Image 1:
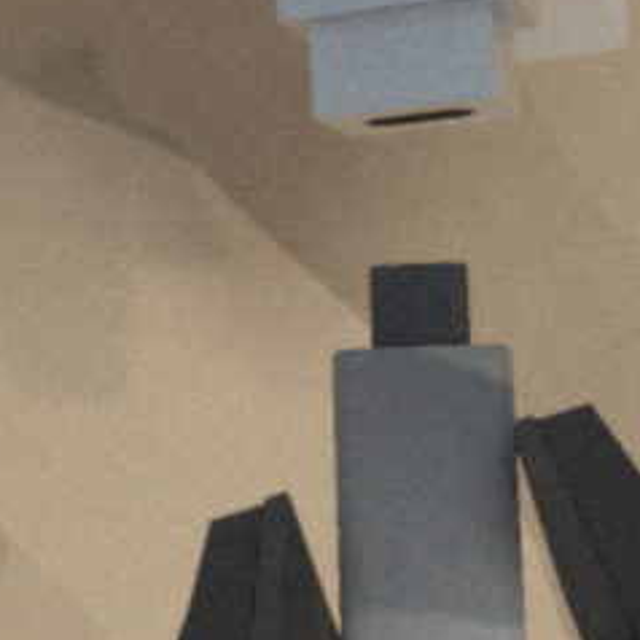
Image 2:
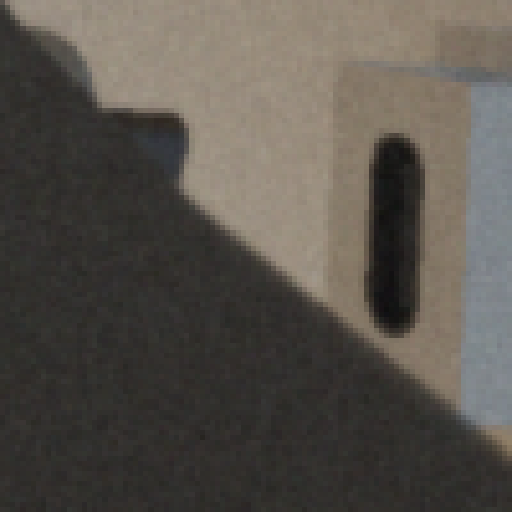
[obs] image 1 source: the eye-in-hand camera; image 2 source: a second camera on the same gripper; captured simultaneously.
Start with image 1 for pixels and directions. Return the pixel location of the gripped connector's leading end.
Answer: (418, 264)
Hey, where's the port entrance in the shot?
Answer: (419, 117)
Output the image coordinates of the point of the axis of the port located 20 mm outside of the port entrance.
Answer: (435, 356)
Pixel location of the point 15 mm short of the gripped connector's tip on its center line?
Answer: (425, 444)
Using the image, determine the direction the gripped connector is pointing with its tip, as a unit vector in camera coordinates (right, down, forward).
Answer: [-0.03, -0.99, 0.13]
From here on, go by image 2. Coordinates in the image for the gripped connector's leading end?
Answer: (163, 198)
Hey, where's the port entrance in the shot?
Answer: (394, 234)
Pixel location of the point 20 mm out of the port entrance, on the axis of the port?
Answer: (33, 228)
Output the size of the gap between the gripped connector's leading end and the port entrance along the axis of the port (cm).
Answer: 1.22
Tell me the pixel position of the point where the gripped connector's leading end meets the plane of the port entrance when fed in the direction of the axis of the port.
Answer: (377, 202)
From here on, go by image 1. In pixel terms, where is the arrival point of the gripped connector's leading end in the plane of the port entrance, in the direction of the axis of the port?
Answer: (408, 121)
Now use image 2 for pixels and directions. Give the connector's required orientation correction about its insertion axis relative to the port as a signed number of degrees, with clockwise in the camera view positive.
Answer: -13°
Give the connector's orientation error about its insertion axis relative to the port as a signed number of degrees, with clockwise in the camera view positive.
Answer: 13°
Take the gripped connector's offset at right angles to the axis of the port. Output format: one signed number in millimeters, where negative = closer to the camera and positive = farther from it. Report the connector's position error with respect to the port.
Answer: 1.1
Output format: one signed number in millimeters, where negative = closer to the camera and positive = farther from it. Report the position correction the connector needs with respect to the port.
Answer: -1.1
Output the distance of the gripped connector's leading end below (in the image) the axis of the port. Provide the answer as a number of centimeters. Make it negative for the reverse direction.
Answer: -0.15
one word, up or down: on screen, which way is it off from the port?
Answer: up
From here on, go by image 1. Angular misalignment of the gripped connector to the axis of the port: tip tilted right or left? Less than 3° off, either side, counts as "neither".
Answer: neither
